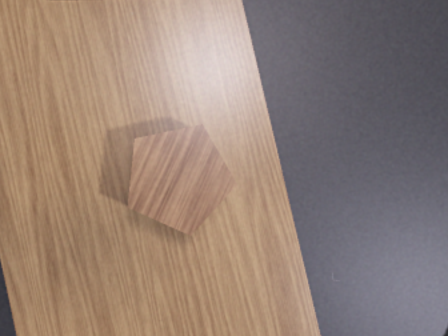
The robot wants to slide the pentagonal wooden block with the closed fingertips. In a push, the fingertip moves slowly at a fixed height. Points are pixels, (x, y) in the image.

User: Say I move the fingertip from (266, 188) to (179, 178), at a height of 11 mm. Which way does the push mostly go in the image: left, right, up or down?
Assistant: left

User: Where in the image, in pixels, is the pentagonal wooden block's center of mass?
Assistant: (178, 178)

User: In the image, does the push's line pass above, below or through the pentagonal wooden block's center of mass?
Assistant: Through it

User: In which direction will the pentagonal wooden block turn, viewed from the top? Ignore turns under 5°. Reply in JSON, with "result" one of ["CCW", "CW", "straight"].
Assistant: {"result": "straight"}
